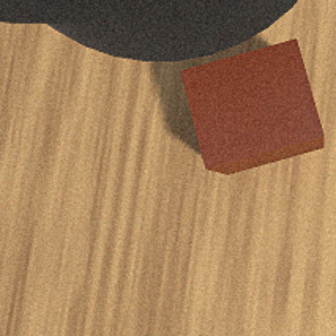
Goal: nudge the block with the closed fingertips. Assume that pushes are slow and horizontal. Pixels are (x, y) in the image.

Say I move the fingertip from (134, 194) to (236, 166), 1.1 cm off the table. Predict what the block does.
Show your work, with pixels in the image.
In the image, it goes mostly right.
The center of mass is at (259, 113). Projected to the push's height, it's at (262, 117).
The push's line passes below the center of mass.
Pushing right, below the center of mass, turns it counterclockwise.
Answer: It slides, and turns counterclockwise by about 15° (seen from above).
